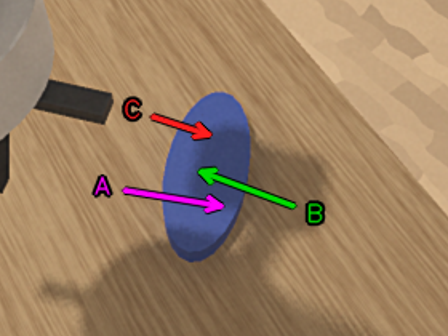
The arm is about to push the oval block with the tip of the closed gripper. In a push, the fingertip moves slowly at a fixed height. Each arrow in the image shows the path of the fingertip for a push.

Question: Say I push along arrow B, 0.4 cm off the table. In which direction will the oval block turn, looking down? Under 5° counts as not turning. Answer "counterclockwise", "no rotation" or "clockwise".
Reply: no rotation
